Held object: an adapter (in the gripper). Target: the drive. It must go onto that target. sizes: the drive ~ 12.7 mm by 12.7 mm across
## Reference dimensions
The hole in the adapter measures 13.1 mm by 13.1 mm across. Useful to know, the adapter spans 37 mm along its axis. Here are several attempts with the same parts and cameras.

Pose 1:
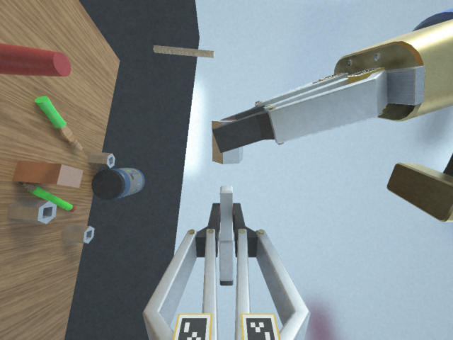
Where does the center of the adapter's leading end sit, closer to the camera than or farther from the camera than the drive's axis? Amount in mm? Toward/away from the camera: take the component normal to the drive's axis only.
farther, 3.3 mm
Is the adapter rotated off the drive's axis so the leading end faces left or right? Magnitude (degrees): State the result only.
0°
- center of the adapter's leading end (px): (227, 160)

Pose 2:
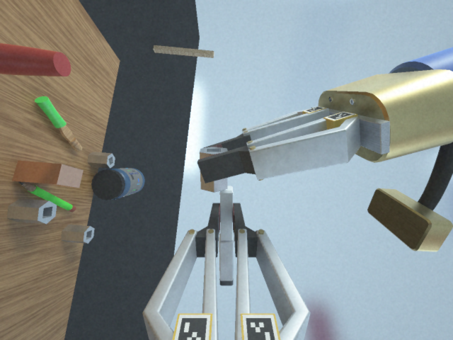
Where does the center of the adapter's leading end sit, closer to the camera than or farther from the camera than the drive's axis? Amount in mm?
farther, 2.4 mm
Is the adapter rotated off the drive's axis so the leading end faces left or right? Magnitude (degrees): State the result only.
left, 1°
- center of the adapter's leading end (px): (214, 186)

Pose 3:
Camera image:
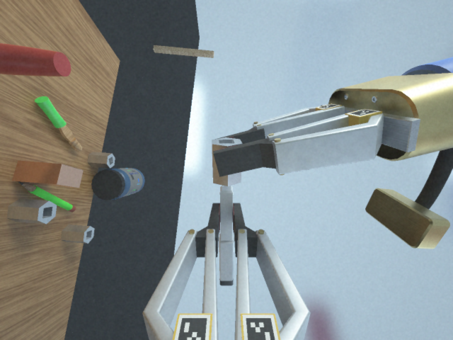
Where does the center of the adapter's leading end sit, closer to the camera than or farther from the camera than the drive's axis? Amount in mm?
closer, 4.4 mm
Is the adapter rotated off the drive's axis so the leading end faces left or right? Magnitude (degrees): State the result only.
0°
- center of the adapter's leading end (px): (226, 179)

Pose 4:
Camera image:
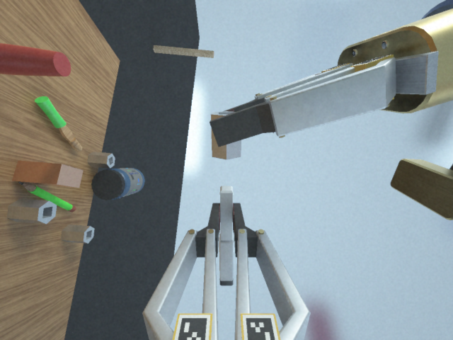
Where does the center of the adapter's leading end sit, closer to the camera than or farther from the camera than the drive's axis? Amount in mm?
0.0 mm
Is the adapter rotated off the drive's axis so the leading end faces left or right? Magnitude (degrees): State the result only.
0°
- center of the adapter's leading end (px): (226, 154)

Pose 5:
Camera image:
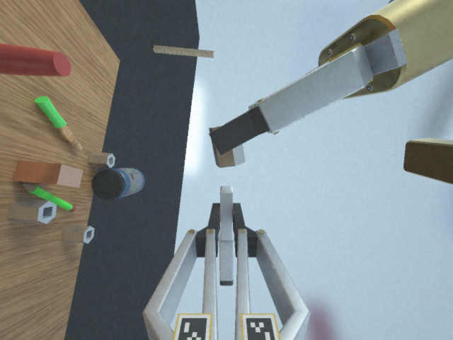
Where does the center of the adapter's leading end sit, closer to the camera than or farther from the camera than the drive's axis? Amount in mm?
farther, 5.7 mm
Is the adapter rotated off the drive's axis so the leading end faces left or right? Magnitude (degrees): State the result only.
right, 10°
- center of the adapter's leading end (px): (230, 163)

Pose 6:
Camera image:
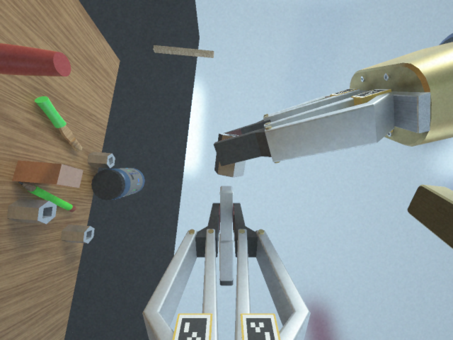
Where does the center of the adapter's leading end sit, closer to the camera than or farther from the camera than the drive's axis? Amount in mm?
farther, 3.9 mm
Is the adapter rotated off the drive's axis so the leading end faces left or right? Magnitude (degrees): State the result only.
left, 7°
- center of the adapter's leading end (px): (228, 173)

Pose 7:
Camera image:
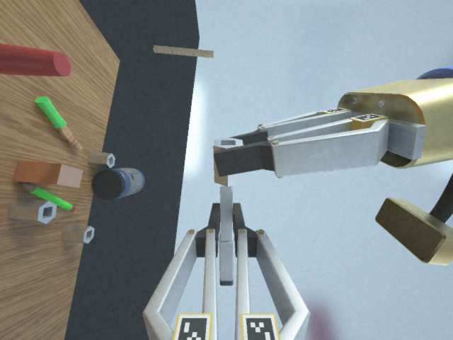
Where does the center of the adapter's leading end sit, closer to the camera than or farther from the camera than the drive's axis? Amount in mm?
0.0 mm
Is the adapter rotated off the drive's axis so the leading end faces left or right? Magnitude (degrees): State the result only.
0°
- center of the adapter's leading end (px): (228, 178)
